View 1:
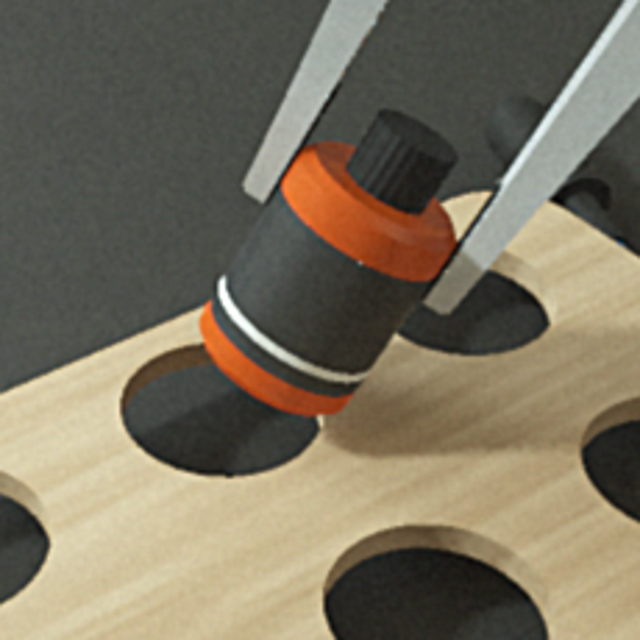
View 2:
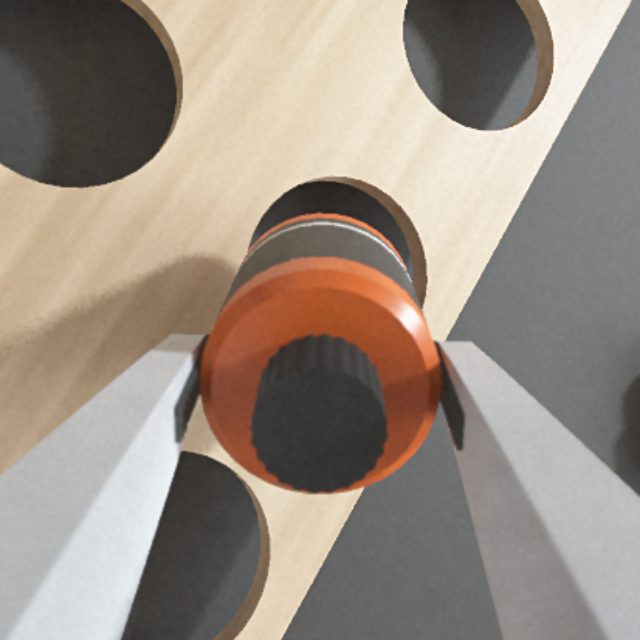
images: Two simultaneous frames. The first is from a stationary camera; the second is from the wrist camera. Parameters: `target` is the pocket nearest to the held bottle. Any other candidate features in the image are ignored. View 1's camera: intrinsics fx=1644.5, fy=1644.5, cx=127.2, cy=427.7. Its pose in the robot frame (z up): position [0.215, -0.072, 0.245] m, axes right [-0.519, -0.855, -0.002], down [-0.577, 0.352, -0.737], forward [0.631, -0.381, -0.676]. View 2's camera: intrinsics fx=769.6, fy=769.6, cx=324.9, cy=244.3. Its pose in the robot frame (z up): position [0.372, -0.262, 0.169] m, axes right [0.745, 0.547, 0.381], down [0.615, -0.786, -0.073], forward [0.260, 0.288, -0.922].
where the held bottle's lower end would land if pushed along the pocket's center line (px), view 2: [305, 298]
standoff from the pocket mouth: 9.5 mm
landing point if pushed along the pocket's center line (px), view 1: [266, 401]
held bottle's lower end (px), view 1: [269, 366]
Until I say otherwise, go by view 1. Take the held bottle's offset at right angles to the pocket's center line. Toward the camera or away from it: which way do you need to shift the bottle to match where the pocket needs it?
Toward
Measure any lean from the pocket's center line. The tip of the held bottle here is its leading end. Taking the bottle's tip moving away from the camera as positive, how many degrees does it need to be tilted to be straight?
12°
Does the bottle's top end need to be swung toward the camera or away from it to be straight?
The top end needs to be swung toward the camera.
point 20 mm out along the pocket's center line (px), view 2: [383, 270]
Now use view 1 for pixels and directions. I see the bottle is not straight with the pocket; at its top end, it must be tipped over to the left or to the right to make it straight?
It must be tipped to the left.
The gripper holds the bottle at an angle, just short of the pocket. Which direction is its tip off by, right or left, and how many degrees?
Left, 26 degrees
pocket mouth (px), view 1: [221, 406]
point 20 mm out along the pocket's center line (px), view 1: [225, 331]
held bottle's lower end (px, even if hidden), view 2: [322, 297]
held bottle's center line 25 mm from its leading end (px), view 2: [321, 343]
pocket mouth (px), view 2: [340, 274]
